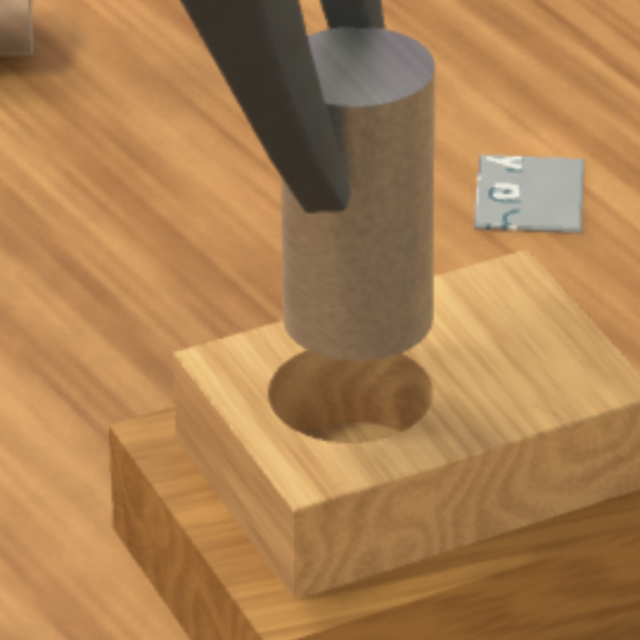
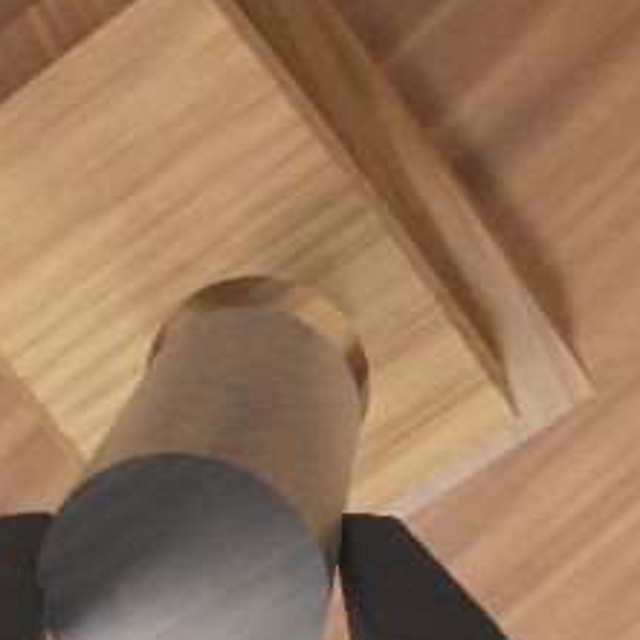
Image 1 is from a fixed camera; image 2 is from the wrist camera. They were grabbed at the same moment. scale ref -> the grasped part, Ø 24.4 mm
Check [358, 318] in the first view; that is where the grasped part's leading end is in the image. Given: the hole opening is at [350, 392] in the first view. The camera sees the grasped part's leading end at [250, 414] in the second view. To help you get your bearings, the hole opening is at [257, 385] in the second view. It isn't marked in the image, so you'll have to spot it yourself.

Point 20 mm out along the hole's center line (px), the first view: [350, 293]
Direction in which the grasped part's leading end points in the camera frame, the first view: [-0.01, 0.86, 0.51]
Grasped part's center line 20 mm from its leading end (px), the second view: [226, 476]
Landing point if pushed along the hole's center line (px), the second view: [260, 375]
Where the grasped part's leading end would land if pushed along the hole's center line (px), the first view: [358, 394]
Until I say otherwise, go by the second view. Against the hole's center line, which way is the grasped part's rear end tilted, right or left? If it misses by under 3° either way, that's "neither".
neither
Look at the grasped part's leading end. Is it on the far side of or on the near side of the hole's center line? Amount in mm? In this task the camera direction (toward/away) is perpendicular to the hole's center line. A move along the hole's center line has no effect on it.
1 mm to the near side
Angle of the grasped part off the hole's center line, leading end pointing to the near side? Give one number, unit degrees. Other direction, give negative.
1
